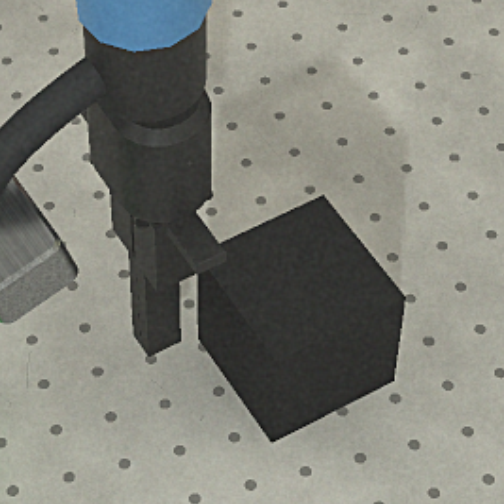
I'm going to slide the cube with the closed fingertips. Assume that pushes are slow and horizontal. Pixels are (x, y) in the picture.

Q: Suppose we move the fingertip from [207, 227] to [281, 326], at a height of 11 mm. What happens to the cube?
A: It slides along with almost no turn.
